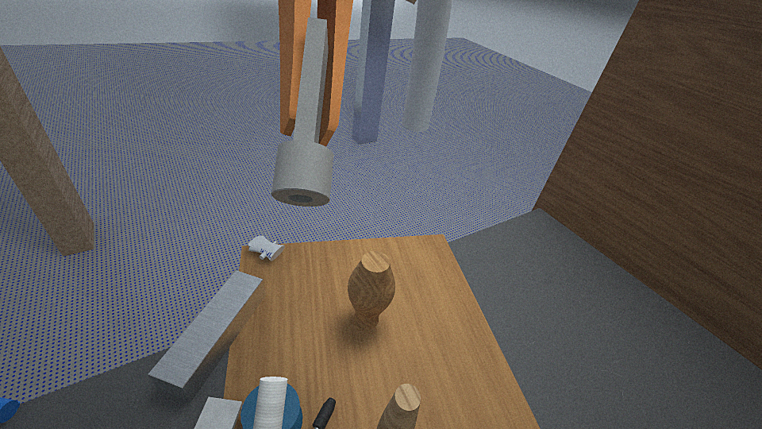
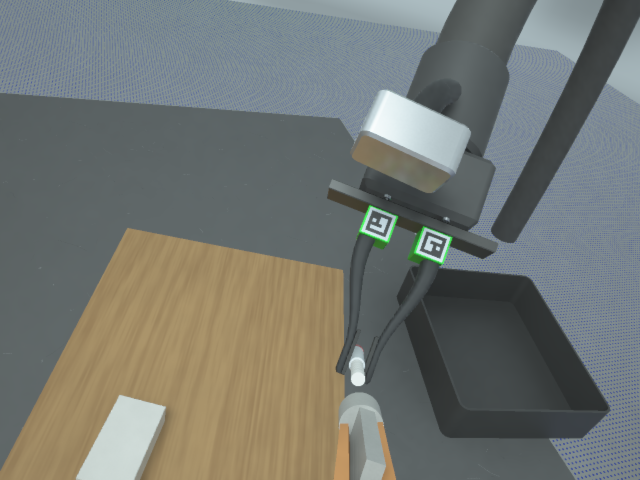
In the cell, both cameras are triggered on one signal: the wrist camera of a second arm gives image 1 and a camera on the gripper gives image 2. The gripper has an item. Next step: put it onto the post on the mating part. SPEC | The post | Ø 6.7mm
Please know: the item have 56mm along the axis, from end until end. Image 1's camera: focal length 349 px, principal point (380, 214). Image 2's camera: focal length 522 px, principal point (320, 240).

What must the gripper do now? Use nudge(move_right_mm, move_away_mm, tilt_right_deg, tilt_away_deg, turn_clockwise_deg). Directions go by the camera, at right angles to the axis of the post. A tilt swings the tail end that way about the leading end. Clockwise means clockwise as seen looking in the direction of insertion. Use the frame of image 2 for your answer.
nudge(0.6, 1.3, -1, 0, 0)
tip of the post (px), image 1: (273, 379)
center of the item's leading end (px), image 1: (300, 198)
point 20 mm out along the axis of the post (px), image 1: (284, 297)
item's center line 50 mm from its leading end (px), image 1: (316, 51)
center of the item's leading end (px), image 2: (359, 412)
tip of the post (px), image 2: (358, 379)
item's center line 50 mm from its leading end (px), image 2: (367, 474)
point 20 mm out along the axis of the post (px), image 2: (359, 392)
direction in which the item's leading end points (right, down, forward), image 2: [0.03, -0.03, 1.00]
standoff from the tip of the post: 47.4 mm
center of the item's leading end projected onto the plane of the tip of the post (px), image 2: (356, 376)
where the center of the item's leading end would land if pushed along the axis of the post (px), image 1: (277, 380)

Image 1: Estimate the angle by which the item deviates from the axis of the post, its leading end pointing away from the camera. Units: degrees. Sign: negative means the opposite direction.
0
